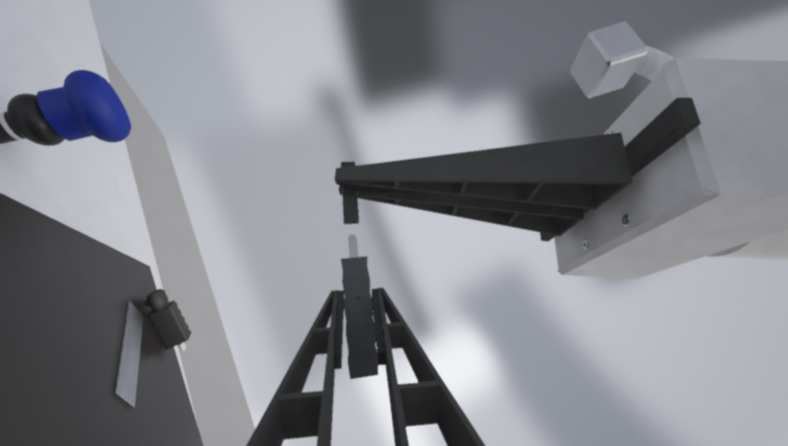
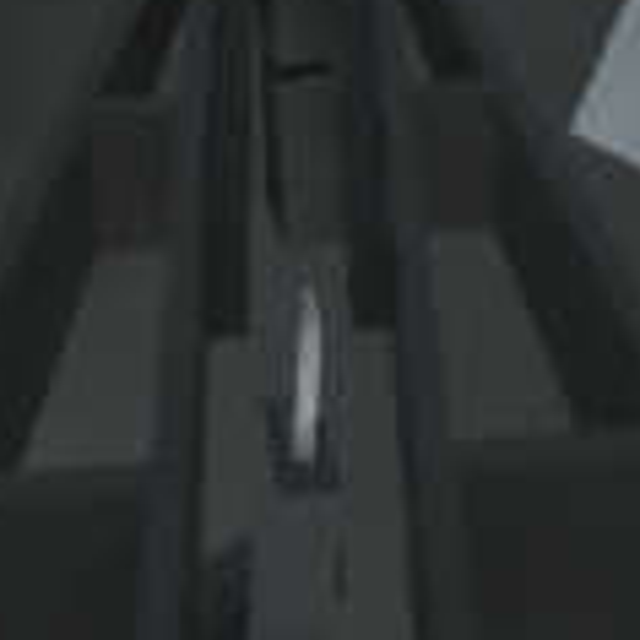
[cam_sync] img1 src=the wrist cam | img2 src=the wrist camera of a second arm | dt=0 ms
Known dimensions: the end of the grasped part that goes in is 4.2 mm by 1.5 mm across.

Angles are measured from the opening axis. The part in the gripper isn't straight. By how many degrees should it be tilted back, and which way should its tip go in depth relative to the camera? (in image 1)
6°, tip toward the camera
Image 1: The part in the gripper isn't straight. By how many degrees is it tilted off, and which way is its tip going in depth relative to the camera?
6°, tip away from the camera
